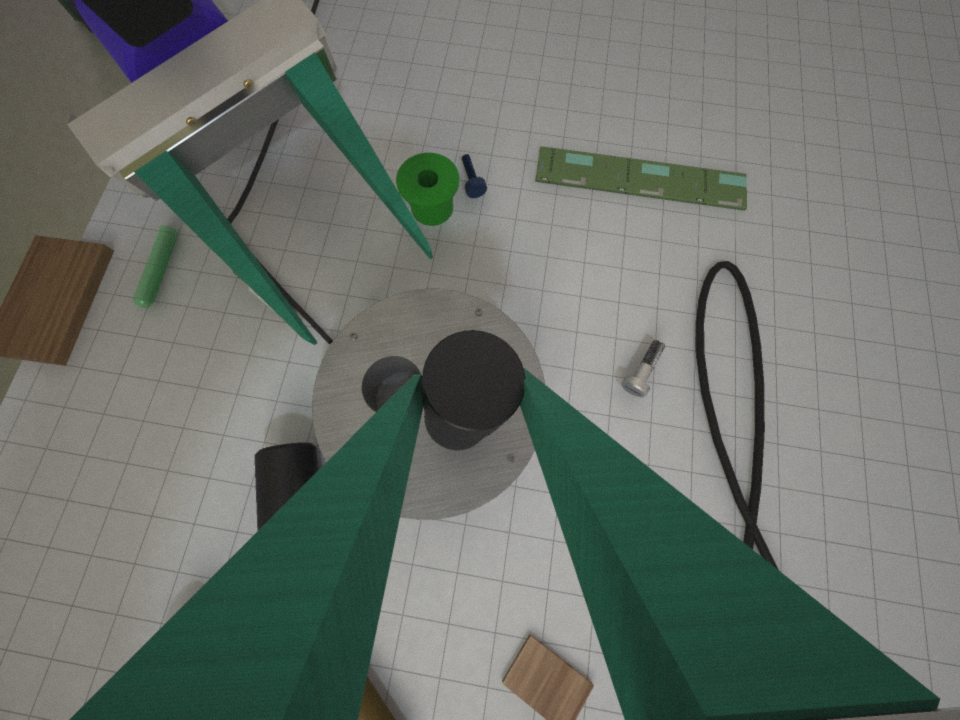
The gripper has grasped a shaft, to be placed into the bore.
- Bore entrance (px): (392,385)
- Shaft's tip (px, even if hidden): (457,417)
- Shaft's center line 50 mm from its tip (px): (468,392)
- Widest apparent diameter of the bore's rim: 63 px
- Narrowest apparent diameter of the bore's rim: 59 px
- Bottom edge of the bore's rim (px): (390,416)
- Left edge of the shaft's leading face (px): (428,417)
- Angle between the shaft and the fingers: 33°
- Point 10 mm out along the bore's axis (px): (388,380)
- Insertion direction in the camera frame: [0.00, 0.27, 0.96]
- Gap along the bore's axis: 12.8 mm
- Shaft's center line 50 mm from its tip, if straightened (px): (451,397)
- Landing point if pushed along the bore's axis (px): (458,421)
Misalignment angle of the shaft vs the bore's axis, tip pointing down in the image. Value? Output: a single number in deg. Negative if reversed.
2
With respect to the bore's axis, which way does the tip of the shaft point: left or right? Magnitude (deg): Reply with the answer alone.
Left, 7°
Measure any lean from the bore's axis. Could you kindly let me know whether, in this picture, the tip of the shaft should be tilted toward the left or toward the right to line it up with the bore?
The tip should be tilted toward the right.
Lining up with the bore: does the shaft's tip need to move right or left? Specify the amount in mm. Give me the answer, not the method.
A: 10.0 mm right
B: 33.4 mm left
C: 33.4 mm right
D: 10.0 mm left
B
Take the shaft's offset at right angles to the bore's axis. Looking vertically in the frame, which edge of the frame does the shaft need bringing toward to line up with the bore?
The top edge
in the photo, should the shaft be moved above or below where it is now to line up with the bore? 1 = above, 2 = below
1
